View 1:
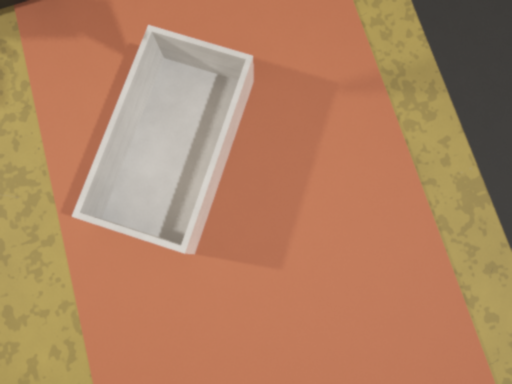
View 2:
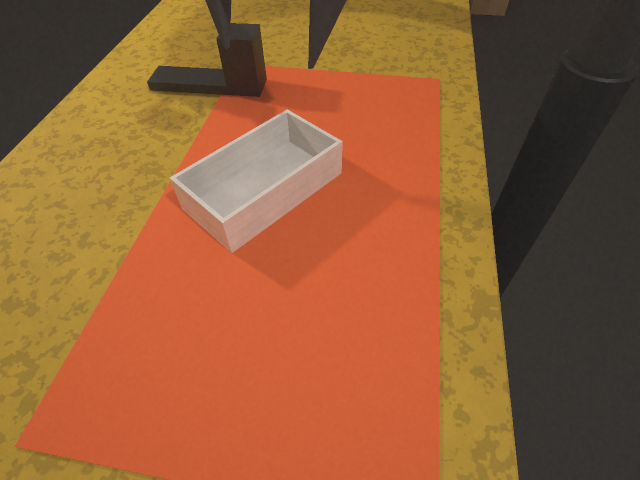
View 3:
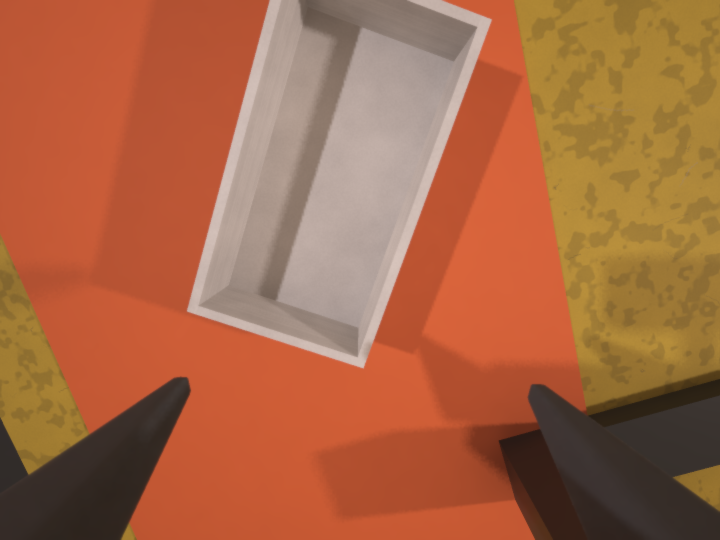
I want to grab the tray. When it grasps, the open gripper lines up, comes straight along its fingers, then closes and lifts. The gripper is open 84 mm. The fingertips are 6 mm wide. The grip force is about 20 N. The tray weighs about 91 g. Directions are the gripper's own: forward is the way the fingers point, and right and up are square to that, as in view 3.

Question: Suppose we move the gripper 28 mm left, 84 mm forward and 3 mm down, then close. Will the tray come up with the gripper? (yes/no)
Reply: no
